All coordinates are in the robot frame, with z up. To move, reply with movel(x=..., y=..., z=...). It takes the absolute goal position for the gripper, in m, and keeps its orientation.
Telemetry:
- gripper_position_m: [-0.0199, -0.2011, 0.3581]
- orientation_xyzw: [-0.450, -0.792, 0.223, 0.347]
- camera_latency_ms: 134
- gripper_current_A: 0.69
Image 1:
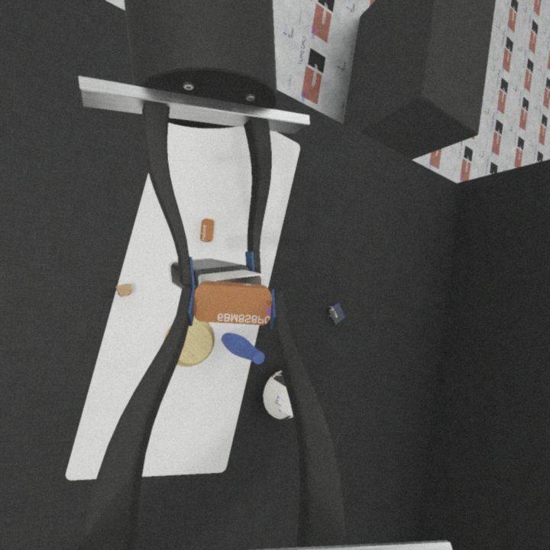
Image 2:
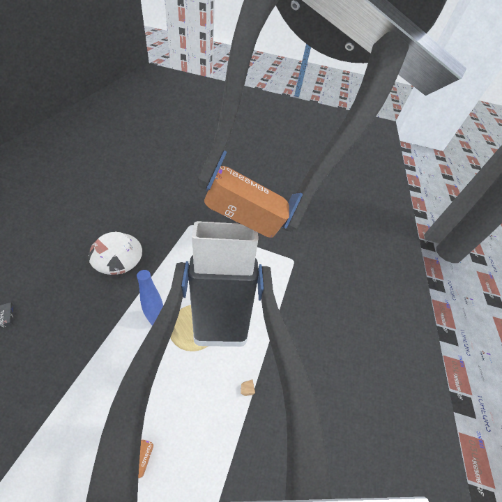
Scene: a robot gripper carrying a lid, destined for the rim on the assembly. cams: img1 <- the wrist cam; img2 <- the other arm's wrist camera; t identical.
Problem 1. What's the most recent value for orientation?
[-0.450, -0.792, 0.223, 0.347]
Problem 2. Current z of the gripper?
0.3581 m
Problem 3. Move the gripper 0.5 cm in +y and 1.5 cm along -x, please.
movel(x=-0.0349, y=-0.1961, z=0.3581)
